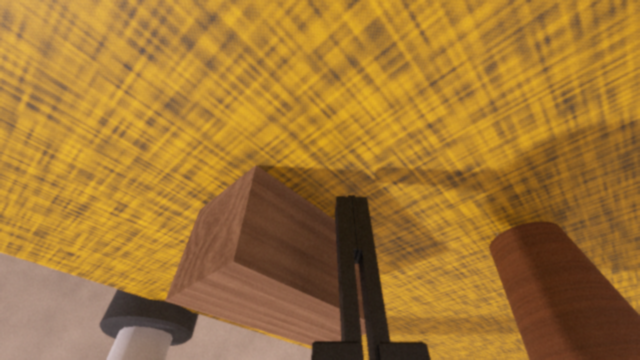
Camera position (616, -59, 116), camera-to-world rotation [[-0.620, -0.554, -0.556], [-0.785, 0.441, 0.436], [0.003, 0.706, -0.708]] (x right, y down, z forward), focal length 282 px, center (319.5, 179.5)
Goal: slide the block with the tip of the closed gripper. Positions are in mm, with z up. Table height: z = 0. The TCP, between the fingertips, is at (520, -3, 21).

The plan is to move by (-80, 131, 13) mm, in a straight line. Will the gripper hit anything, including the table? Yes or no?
Yes

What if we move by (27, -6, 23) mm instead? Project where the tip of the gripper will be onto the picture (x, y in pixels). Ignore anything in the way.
(328, 207)
